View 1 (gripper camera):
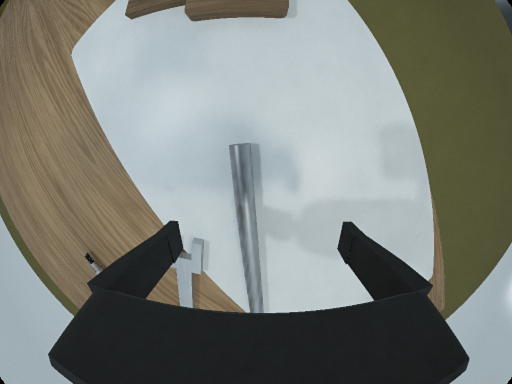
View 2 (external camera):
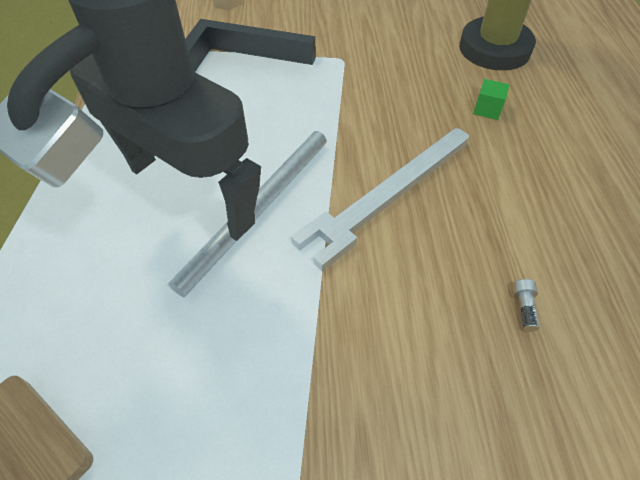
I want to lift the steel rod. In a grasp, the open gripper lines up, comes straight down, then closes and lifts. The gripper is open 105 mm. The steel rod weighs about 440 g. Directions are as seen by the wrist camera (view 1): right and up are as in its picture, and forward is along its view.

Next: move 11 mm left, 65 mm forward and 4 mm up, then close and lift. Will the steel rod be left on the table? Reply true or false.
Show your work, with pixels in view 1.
Open fingertips: (194, 216) and (301, 218)
Their height above the table: 6 mm
Way in: clear.
The fingers overlap it by 12 mm from their tips.
Width at the pads: 19 mm
Once gripped, the pads press on it head-on.
Weight: about 440 g
Center of mass: (250, 253), 40 mm horizontally from the middle of where it's gripped
The pads can hold that.
Answer: false

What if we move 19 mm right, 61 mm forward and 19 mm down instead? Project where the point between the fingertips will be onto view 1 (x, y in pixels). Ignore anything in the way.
(278, 242)

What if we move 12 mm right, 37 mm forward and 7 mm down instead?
(274, 235)

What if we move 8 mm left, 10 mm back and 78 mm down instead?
(248, 342)

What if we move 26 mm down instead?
(260, 275)
